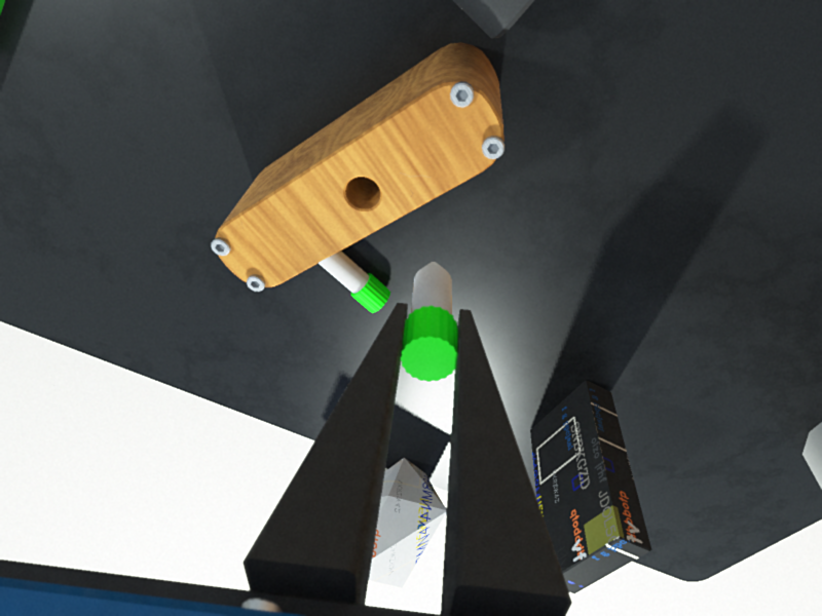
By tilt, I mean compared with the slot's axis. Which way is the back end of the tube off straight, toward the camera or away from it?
Toward the camera, by 5°.
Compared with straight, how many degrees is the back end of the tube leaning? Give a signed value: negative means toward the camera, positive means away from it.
-5°
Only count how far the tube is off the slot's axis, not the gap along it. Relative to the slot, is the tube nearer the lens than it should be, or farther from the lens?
Farther
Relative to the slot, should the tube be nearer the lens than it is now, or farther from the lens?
Nearer
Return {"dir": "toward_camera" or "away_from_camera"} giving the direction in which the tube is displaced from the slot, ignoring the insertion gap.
{"dir": "away_from_camera"}
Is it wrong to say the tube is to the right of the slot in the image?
No
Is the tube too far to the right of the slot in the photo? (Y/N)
Y
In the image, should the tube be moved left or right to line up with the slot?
Left
